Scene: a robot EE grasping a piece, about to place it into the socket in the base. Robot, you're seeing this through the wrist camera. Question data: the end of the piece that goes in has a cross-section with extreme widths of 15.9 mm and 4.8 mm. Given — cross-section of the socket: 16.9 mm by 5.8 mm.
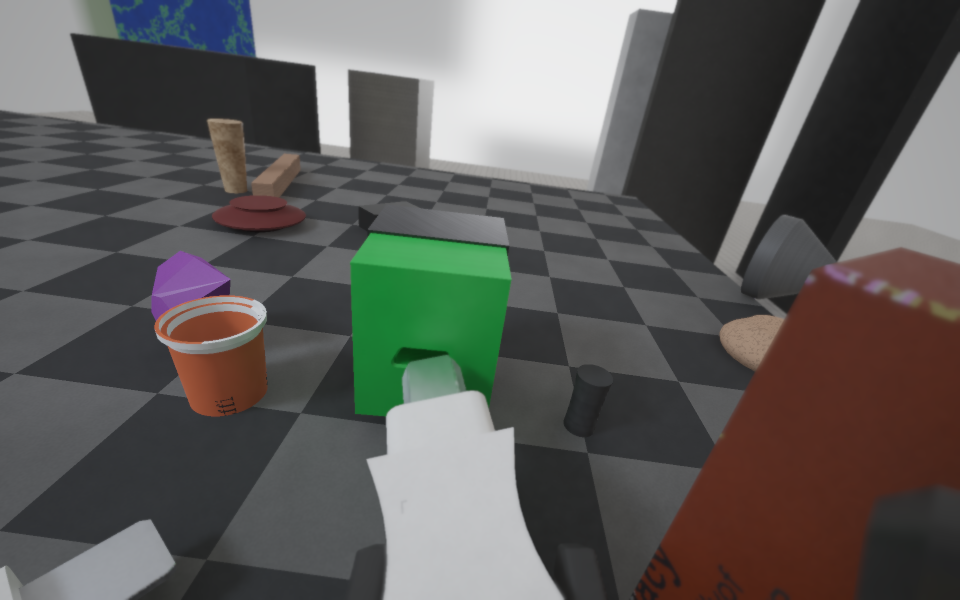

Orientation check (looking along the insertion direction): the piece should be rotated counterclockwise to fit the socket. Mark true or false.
False

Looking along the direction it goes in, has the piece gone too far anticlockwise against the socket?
Yes

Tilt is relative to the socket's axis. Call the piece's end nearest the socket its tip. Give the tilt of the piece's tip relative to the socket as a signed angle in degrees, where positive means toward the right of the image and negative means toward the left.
-12°

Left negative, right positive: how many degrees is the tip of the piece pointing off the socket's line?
-12°

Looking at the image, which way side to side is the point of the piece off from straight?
Left

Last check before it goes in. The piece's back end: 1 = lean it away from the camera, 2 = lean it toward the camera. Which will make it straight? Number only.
2

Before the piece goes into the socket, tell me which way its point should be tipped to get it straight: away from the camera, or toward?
Away

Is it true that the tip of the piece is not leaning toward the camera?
No

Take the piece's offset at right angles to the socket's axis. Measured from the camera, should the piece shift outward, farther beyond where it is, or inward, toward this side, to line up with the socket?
Outward

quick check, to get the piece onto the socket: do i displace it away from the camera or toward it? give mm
away from the camera, 1.4 mm

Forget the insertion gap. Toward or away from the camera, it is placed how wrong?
Too much toward the camera

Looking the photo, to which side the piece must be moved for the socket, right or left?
Left

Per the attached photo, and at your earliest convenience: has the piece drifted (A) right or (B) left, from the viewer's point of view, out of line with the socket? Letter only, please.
A
